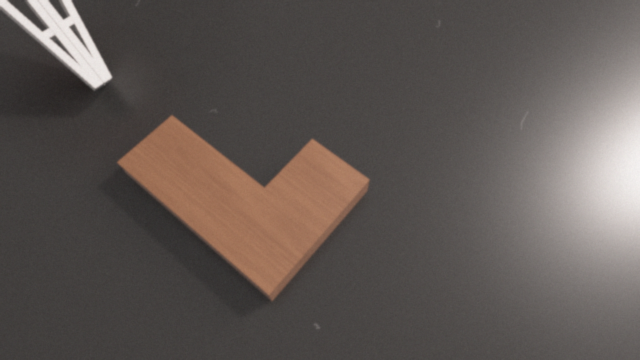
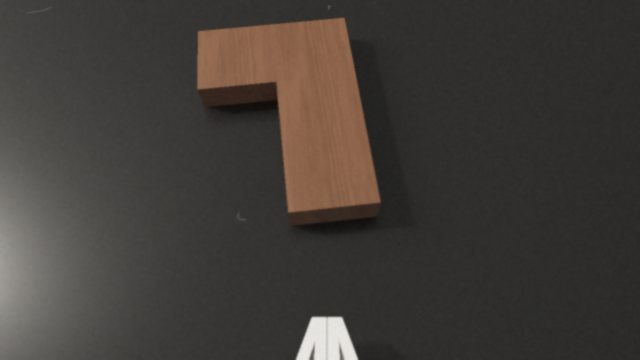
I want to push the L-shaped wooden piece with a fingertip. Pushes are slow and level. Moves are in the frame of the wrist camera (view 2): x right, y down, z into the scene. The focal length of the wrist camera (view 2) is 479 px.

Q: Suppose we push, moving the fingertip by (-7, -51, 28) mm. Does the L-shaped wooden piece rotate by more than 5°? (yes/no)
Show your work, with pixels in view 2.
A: The push goes from (326, 342) to (303, 157).
In view 2, it goes mostly up.
The center of mass is at (297, 99).
The push's line passes through the center of mass.
Pushing up, through the center of mass, slides it with almost no turn.
Answer: no

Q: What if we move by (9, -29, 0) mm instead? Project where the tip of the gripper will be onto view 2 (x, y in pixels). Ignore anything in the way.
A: (360, 235)
